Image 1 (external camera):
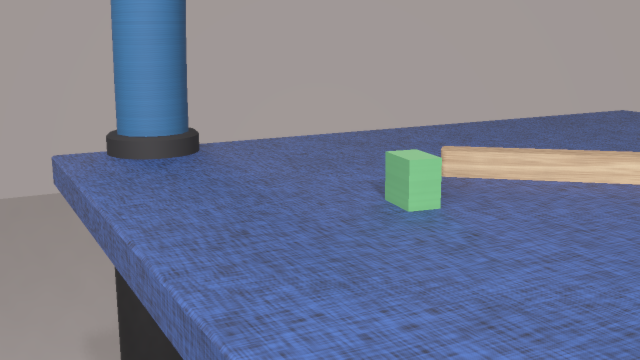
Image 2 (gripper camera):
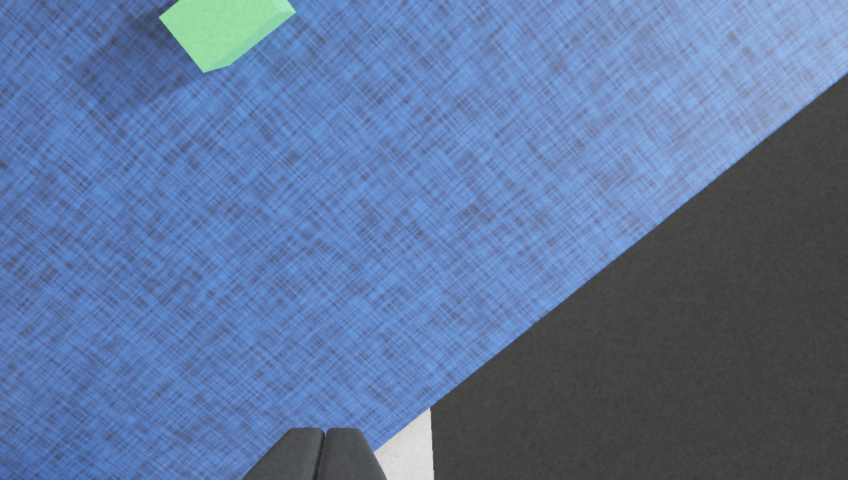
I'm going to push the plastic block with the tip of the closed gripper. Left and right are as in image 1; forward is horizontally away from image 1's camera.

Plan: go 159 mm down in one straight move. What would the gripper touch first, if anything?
Nothing
